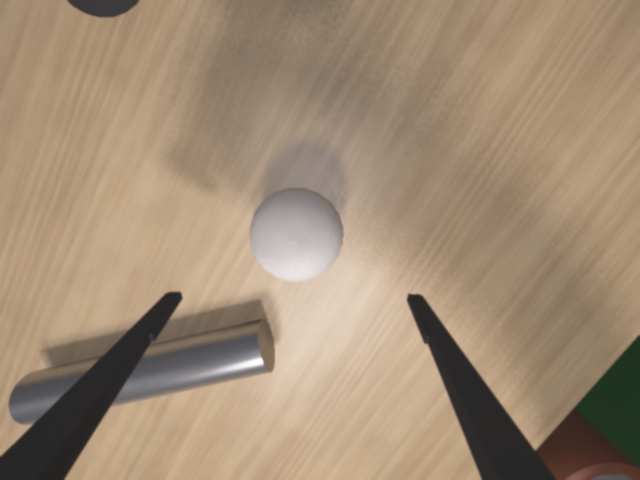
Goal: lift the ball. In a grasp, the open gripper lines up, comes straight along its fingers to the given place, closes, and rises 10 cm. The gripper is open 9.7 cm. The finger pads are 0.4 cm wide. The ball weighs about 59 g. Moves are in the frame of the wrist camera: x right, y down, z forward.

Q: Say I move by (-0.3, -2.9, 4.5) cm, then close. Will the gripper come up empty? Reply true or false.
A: false
